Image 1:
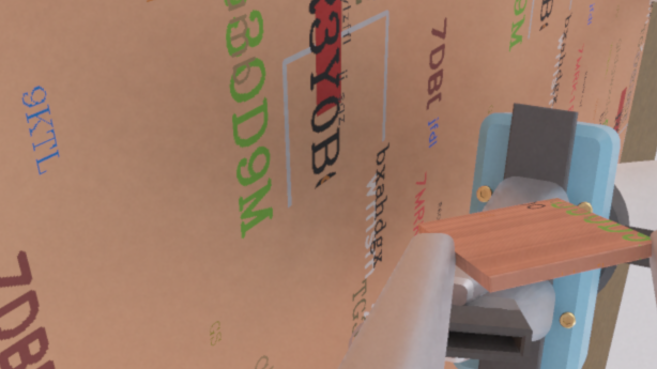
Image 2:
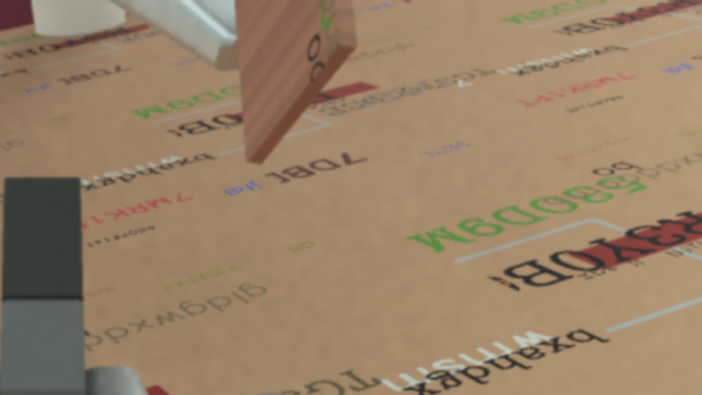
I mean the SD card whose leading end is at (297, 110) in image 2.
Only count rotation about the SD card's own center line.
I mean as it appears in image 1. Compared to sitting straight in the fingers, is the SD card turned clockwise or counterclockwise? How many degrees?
3.6° counterclockwise
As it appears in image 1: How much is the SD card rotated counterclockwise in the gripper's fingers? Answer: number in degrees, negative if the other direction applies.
+3.6
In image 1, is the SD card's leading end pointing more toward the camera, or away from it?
away
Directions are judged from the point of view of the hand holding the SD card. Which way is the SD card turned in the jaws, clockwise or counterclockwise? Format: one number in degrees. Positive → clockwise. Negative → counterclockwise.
-3.6
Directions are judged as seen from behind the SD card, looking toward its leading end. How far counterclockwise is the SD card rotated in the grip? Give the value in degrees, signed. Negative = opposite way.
+3.6
